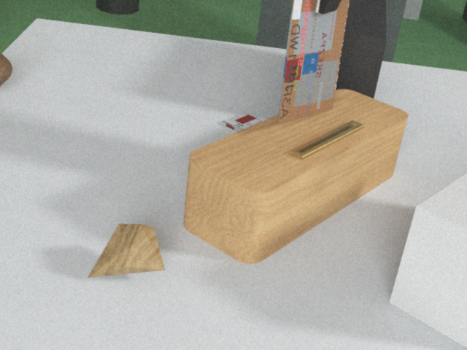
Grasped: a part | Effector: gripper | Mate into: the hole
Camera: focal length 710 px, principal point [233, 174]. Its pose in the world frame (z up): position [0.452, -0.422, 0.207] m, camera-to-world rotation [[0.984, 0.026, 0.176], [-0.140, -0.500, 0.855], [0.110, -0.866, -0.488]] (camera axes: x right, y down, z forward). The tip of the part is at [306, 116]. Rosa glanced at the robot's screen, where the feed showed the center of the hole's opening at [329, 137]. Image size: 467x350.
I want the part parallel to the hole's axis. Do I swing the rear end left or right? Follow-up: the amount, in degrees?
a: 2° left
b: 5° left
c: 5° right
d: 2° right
d

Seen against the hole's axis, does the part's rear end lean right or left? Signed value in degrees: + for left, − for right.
2

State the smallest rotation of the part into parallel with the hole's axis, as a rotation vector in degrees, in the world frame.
[9, -1, 0]

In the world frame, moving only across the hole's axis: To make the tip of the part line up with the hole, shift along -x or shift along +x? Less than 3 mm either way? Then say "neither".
+x

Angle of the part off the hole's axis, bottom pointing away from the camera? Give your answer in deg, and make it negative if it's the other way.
-9

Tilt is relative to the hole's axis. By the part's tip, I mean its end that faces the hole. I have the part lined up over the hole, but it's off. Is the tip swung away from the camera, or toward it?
Toward the camera.

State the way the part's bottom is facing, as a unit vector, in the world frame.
[-0.02, -0.16, -0.99]

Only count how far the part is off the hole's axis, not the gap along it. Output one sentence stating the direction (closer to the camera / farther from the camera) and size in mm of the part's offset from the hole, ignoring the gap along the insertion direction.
The part is 12.4 mm farther from the camera.

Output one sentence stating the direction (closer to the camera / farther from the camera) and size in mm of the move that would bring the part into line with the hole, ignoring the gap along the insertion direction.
Move it 12.4 mm closer to the camera.
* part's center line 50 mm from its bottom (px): [319, 25]
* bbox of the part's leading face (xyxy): [278, 109, 331, 123]
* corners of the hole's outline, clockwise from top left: [297, 151], [353, 122], [358, 124], [301, 153]
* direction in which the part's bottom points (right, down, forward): [-0.10, 0.93, 0.34]
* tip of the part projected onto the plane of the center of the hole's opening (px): [304, 123]
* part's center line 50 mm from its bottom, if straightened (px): [321, 29]
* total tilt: 9°
